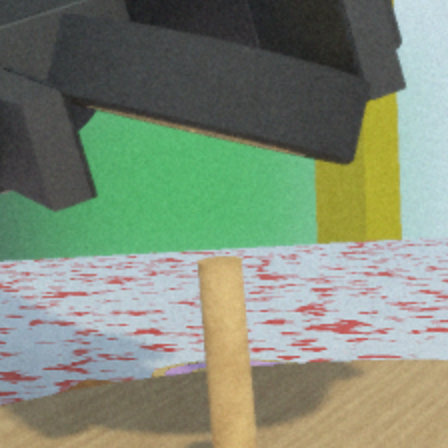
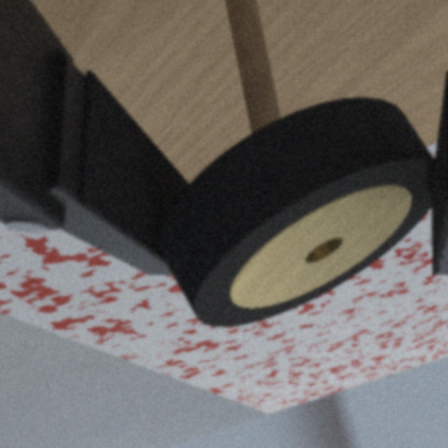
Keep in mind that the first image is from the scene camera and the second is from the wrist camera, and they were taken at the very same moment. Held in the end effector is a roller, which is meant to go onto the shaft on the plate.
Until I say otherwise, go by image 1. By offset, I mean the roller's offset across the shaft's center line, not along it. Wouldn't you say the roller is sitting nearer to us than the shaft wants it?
No
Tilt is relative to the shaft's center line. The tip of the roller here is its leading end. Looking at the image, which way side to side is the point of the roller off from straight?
Left
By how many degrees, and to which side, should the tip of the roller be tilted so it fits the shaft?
17° to the right
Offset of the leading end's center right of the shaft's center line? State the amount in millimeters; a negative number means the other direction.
-1.8
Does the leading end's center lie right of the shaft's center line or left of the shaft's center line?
left
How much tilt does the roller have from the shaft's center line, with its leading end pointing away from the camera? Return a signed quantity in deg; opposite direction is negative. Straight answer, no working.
-8
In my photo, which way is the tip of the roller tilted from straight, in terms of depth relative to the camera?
Toward the camera
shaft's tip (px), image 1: (219, 260)
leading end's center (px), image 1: (196, 131)
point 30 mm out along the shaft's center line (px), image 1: (202, 50)
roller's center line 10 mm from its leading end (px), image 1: (211, 66)
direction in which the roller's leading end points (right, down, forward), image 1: [-0.22, 0.97, -0.04]
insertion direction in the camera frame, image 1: [0.09, 0.99, 0.07]
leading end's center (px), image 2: (287, 191)
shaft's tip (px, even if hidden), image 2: (269, 140)
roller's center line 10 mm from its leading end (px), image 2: (316, 238)
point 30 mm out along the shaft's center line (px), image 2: (298, 286)
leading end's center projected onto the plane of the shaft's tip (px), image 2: (269, 100)
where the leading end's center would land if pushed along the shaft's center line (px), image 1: (205, 241)
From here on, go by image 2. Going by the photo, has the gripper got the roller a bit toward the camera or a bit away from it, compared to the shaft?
A bit toward the camera, 15.2 mm.
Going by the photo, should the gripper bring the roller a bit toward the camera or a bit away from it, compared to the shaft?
A bit away from the camera, 15.2 mm.
